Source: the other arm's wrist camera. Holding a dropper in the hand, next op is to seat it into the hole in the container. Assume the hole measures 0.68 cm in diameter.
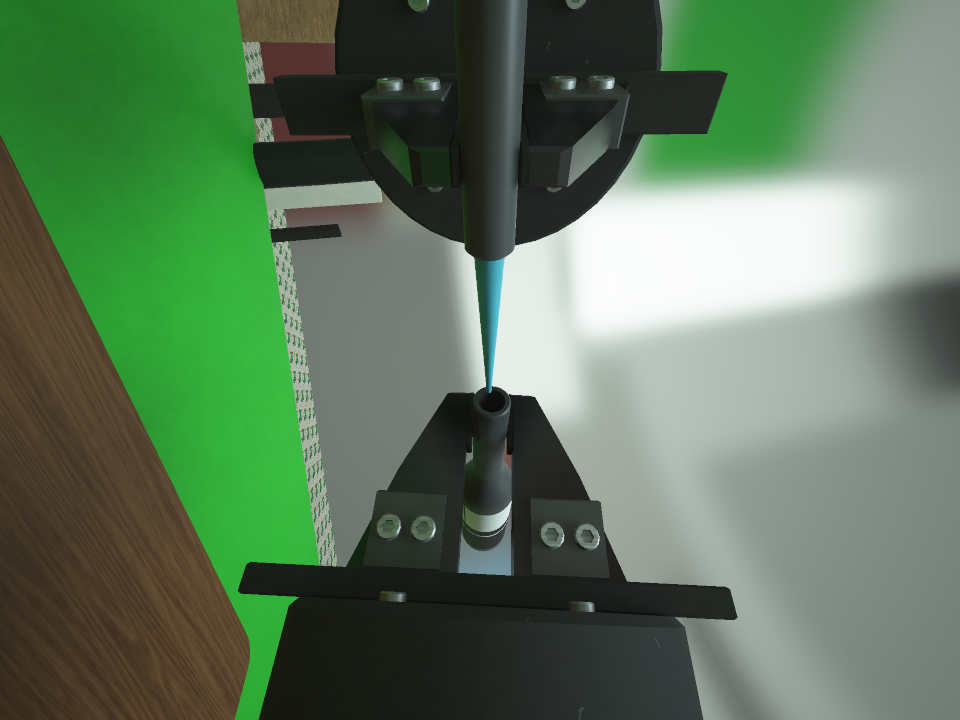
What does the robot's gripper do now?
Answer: Tilt the dropper's tail end 2° right and 8° toward the camera, pivoting on its tip. Shift the dropper 0.9 mm right and 1.9 mm toward the camera. Then slide it straight in.
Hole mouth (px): (491, 400)
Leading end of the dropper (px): (488, 391)
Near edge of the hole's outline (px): (491, 412)
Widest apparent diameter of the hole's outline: 27 px
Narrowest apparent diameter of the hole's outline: 22 px
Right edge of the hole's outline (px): (505, 401)
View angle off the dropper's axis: 42°
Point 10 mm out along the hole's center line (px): (493, 377)
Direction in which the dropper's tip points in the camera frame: [0.01, 0.73, 0.68]
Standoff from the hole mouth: 1.4 mm
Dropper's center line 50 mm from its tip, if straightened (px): (499, 205)
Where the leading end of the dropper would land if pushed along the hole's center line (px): (488, 394)
